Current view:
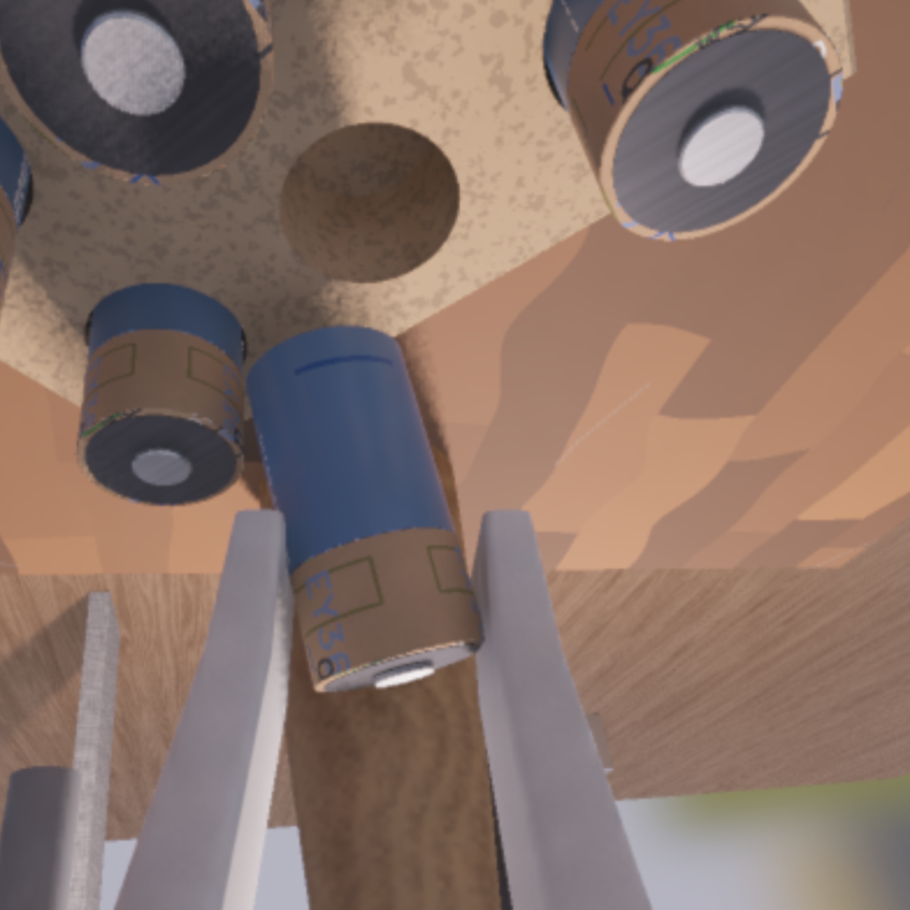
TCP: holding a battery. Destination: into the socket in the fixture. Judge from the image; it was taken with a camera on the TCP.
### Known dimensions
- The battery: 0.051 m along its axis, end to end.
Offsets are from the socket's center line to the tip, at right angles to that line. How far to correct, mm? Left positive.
-10.5 mm
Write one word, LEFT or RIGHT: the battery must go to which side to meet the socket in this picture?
RIGHT
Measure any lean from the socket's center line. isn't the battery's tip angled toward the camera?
yes
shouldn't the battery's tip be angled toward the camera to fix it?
no
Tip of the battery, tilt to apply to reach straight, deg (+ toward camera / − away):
-14°
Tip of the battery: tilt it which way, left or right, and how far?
7° to the right
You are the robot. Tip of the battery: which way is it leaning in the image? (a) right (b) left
b
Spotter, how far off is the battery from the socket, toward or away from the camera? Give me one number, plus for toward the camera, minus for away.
-17.9 mm
